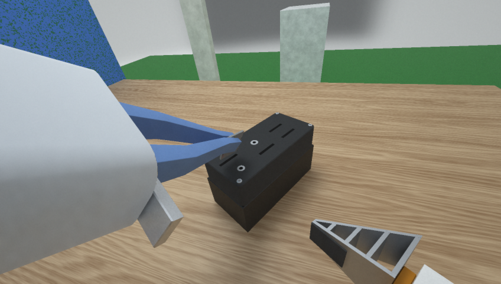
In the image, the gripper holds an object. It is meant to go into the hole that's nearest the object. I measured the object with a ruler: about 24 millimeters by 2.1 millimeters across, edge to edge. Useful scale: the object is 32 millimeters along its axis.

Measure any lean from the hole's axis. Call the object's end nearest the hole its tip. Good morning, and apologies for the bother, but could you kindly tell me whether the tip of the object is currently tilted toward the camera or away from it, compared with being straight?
Away
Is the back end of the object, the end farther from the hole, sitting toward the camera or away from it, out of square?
Toward the camera
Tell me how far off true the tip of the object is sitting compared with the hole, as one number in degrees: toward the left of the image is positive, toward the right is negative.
18°
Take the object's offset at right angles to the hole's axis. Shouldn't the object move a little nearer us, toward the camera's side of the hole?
No
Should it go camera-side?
No.
